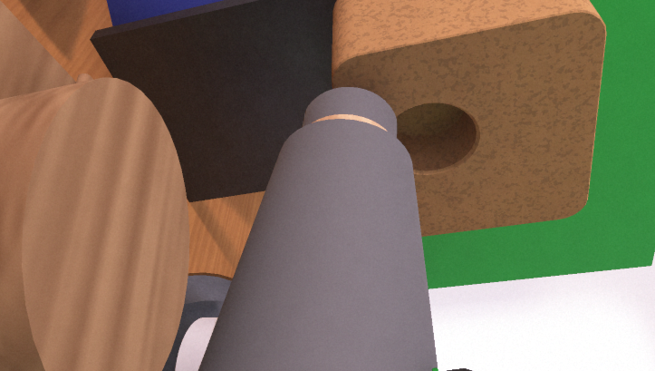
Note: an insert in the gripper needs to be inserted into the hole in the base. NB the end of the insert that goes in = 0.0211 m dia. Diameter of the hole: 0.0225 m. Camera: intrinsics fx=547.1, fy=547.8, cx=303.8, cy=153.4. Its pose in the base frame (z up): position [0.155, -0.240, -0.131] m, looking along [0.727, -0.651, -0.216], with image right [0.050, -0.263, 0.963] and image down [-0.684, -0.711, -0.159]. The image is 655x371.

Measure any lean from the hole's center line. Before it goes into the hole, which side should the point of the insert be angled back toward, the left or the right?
It should be angled back toward the left.
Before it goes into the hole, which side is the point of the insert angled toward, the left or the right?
It's angled toward the right.
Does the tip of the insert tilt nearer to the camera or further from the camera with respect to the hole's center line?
nearer
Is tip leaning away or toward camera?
toward
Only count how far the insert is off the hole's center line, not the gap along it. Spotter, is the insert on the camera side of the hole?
Yes
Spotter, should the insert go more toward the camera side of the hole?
No
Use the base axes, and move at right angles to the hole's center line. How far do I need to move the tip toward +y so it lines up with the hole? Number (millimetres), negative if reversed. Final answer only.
-15.4
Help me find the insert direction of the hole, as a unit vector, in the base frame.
[1.00, 0.00, 0.00]
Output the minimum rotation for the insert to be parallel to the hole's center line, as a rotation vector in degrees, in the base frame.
[0, 6, -2]
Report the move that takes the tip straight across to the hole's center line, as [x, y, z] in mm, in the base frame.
[0.0, -15.4, 16.9]
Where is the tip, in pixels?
(350, 121)
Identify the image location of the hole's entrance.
(430, 140)
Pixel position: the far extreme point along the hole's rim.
(431, 172)
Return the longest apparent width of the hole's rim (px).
93 px
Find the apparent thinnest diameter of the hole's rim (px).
66 px
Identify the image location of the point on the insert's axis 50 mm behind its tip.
(326, 326)
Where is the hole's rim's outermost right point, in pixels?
(476, 136)
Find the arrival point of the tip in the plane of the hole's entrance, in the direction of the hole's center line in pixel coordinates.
(350, 105)
